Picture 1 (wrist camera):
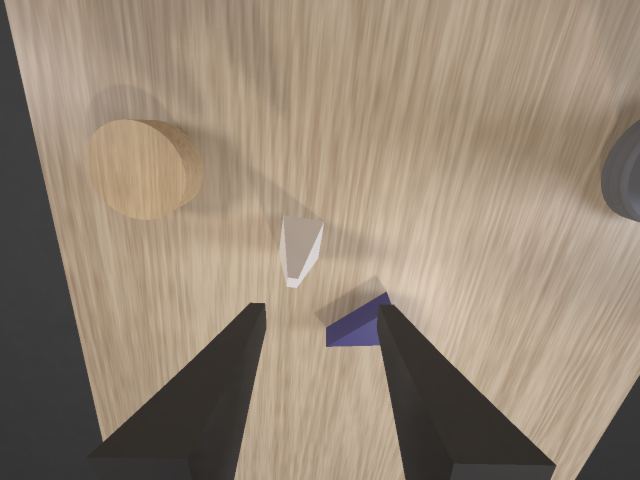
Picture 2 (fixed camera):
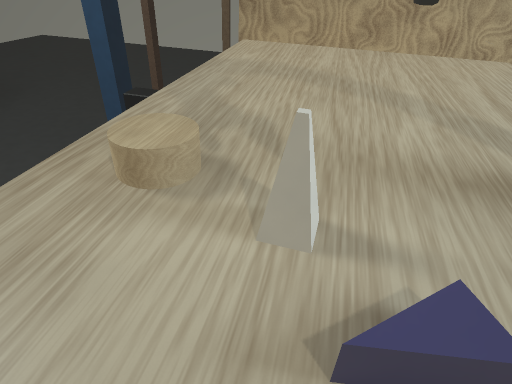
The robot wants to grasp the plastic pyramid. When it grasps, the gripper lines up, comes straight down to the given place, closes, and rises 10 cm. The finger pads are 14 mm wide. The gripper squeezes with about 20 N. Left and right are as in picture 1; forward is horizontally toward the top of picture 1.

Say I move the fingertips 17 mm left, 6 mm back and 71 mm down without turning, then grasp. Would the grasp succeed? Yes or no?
Yes
